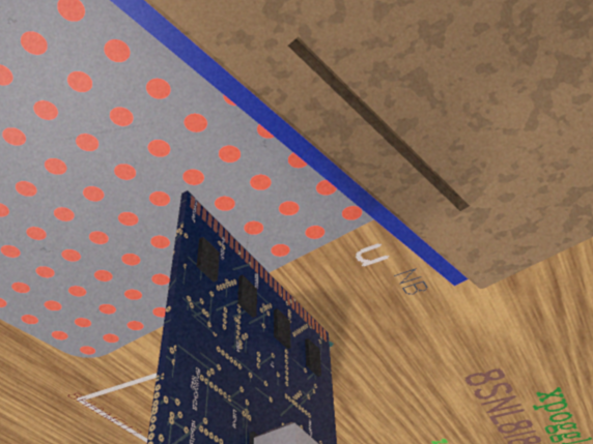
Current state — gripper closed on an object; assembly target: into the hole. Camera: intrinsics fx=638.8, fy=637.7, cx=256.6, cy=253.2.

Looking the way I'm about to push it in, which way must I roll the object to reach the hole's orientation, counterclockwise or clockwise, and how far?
Counterclockwise, 11°.
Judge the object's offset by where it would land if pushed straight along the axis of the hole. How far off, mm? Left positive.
31 mm
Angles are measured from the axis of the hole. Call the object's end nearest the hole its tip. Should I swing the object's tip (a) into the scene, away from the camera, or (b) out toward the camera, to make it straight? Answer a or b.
b
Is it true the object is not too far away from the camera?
No
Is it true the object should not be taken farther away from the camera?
Yes
